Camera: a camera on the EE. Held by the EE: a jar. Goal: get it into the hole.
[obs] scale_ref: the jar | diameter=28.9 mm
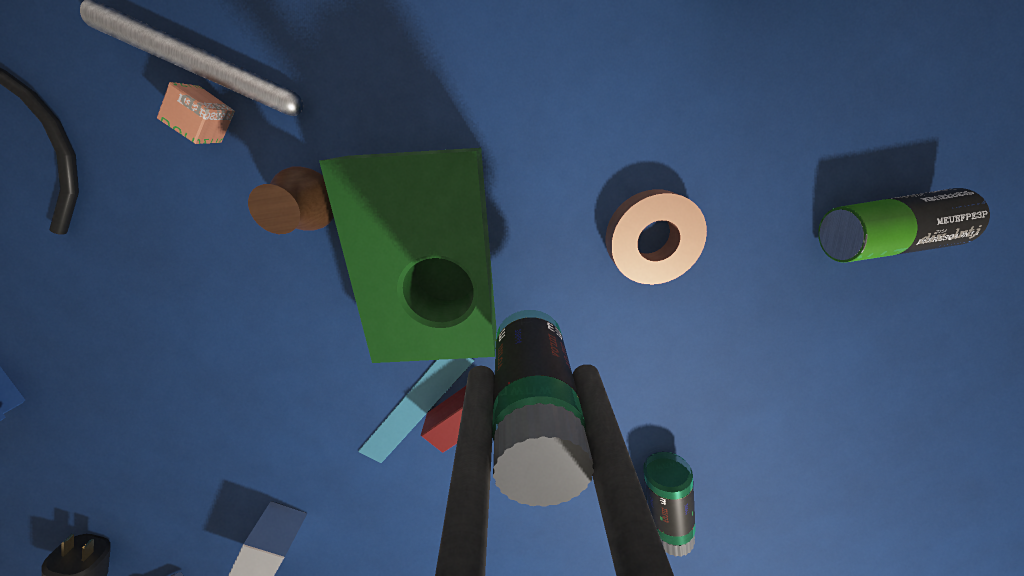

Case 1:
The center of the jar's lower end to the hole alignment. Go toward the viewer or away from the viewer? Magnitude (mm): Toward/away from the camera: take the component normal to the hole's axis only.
10.4 mm toward

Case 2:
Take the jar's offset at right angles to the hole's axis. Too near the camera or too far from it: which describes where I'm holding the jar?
Too far from it.

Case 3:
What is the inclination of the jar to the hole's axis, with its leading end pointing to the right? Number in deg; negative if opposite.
-1

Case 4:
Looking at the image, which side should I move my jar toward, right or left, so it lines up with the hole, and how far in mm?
Left, 43.0 mm

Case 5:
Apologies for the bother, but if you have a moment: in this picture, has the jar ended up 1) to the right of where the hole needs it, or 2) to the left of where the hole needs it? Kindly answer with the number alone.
1

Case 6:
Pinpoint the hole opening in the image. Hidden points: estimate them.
(437, 293)

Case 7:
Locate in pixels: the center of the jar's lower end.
(528, 336)

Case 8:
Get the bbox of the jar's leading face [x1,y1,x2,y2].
[501, 311, 556, 358]

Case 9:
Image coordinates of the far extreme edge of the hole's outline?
(435, 324)

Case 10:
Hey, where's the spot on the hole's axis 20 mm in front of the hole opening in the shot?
(428, 314)

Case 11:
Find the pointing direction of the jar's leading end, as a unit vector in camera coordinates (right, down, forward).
[-0.02, -0.42, 0.91]

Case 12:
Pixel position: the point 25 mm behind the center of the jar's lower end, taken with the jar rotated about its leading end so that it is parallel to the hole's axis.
(531, 370)

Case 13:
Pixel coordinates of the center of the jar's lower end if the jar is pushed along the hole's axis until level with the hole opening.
(527, 325)
